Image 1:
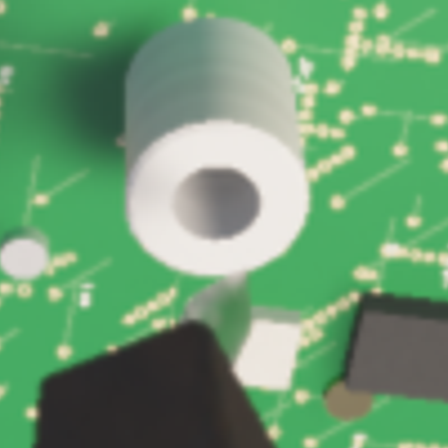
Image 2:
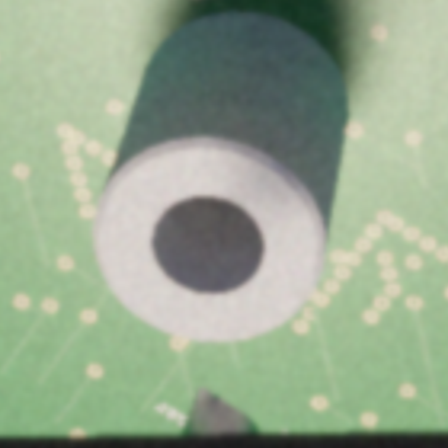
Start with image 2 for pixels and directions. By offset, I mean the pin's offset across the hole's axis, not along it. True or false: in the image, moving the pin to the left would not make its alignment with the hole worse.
True

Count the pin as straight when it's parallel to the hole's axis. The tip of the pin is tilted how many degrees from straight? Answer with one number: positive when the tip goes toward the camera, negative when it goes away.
-15°

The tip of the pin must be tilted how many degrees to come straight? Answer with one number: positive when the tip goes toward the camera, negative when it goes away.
+15°

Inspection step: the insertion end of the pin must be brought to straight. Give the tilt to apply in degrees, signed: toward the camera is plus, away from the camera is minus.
15°

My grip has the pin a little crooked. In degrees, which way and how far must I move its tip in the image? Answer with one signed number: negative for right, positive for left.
-13°

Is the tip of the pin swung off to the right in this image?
No.

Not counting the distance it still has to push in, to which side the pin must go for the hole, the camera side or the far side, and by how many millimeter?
To the camera side, 1.6 mm.
